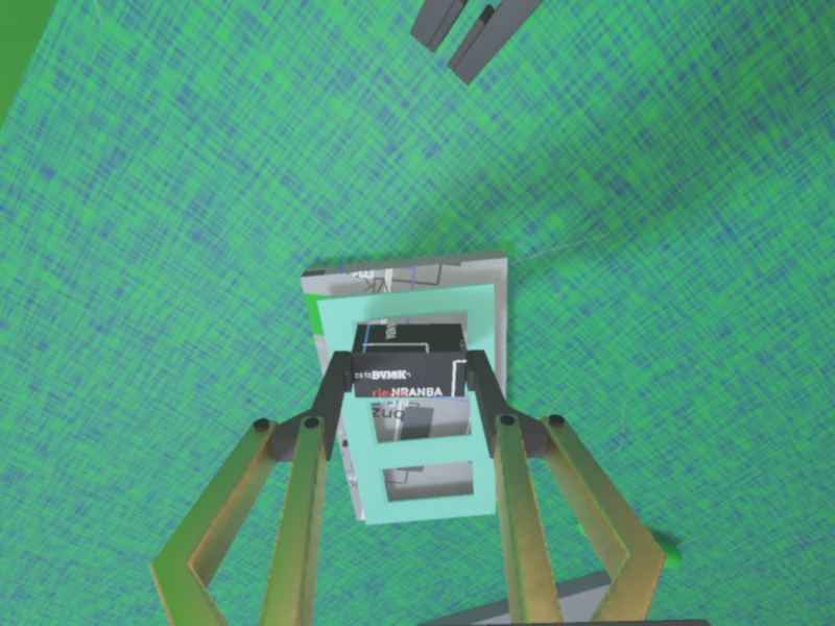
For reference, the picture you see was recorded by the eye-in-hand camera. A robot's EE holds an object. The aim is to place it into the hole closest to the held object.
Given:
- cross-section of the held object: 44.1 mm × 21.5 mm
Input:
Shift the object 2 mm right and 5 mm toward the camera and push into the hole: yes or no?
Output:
No. That move goes the wrong way. Roll the object 5° counterclockwise, as seen from its rear end. Move the object 2 mm right and 5 mm away from the camera. Then guide it straight in.
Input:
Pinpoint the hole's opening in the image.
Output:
(414, 344)
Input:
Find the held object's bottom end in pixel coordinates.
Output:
(409, 344)
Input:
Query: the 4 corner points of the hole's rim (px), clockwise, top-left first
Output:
(355, 323), (467, 312), (469, 364), (364, 373)
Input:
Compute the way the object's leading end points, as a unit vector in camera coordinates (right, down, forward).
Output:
[-0.02, -0.46, 0.89]
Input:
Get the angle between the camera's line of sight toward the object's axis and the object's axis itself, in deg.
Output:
31°
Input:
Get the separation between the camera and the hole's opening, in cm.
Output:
19.2 cm
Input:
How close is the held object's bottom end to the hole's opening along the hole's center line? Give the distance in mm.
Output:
8 mm
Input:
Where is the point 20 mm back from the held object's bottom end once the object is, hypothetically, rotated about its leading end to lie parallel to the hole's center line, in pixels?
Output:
(410, 370)
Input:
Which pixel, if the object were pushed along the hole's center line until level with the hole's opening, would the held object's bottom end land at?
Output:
(409, 335)
